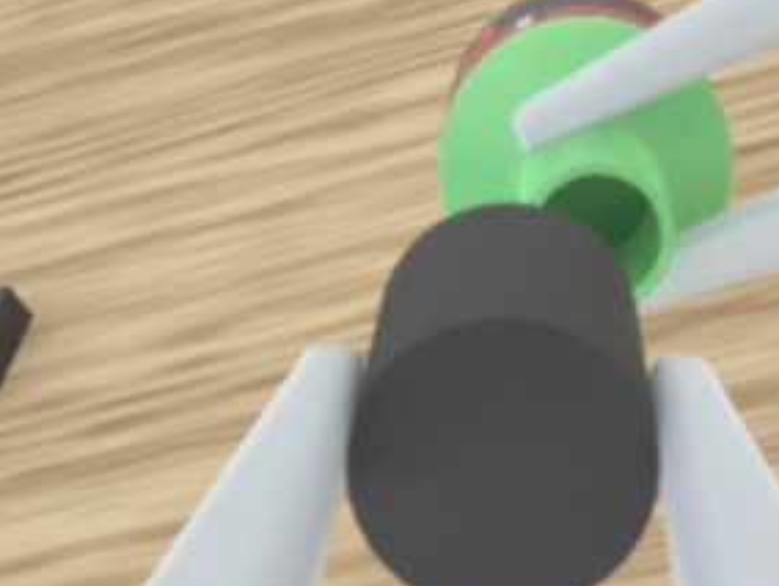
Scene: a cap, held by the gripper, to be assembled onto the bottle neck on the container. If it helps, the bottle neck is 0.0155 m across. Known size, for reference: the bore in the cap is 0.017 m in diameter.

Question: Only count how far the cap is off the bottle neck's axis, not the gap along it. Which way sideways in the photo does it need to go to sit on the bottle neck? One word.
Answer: right

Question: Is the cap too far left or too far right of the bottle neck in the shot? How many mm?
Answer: Left, 8 mm

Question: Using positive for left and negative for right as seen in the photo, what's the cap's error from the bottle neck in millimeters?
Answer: +8 mm

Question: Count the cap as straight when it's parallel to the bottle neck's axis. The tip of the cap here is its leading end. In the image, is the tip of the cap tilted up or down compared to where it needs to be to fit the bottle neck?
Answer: up

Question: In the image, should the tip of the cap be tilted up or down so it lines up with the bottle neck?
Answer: down
